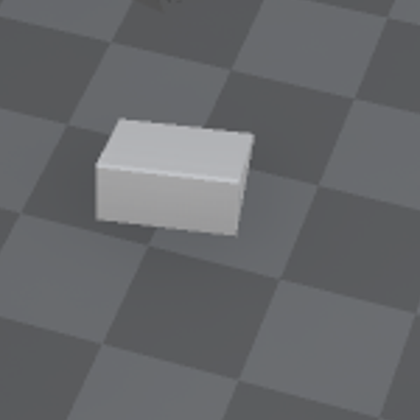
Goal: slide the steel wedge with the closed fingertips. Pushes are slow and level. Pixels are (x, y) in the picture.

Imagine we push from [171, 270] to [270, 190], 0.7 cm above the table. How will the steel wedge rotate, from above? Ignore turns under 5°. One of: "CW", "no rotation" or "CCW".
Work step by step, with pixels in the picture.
In the picture, it goes mostly right.
The center of mass is at [174, 173].
The push's line passes below the center of mass.
Pushing right, below the center of mass, turns it counterclockwise.
Answer: CCW
